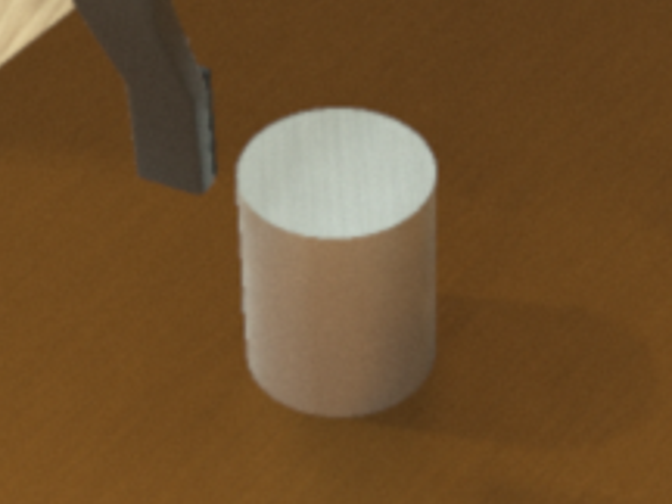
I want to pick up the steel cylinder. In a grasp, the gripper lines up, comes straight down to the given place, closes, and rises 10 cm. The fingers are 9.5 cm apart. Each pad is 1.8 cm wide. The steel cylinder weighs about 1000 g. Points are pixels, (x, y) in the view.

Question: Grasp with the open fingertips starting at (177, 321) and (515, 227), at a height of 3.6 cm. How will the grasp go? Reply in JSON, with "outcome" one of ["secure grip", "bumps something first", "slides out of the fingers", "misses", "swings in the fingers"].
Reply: {"outcome": "secure grip"}
